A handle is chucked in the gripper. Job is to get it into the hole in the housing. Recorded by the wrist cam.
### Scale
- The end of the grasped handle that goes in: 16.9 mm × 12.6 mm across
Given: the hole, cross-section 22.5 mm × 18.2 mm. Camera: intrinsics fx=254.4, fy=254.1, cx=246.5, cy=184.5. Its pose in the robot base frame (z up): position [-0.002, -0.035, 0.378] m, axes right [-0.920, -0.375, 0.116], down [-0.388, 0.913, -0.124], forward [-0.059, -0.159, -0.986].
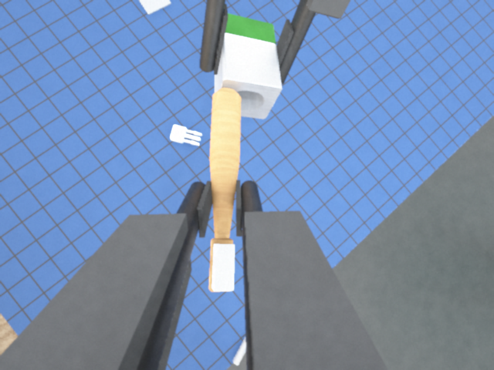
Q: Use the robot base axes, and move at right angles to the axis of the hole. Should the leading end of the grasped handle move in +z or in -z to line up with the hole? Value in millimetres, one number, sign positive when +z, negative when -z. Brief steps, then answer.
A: Move right ≈ 11.8 mm, along [-0.90, -0.42, 0.10]
Move away from the camera ≈ 10.4 mm, along [-0.20, 0.19, -0.96]
z: 11.8 × 0.1 + 10.4 × -0.96 = -8.8 mm
Answer: -8.8
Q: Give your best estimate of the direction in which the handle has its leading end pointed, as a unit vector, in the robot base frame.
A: [0.35, -0.93, -0.09]
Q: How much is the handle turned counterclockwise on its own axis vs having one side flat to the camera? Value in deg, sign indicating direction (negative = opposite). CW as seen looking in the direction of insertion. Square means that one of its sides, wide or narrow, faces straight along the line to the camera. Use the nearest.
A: -9
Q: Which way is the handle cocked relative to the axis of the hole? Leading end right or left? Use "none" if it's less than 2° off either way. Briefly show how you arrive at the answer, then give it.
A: Leading end at [227, 91]
50 mm back along its center line: [224, 172]
If it were straight, that would be at [229, 167]
The difference has a component of 6.2 px left
At about 1.86 px/mm, that's 6.2 / 1.86 = 3.3 mm
Its rear end leans asin(3.3 / 50) = 4° that way, so its leading end points right
Answer: Right
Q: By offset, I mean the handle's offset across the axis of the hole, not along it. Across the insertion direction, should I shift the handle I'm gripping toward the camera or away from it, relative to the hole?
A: I should shift it away from the camera.
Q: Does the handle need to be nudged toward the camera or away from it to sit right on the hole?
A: Away from it
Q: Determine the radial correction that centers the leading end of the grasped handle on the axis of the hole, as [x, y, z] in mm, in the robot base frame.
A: [-12.7, -3.0, -8.8]
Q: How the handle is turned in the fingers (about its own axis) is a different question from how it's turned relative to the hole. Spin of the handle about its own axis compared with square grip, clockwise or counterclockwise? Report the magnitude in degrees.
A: Clockwise, 13°
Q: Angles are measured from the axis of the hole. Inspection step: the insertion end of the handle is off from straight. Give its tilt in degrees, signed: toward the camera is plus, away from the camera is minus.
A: 9°
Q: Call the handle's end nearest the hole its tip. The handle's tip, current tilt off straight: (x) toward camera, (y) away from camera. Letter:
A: x
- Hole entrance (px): [246, 101]
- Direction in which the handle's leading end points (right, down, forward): [0.01, -0.98, 0.22]
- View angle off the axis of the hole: 50°
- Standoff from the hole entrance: 1.0 mm
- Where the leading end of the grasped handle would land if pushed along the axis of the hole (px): [227, 90]
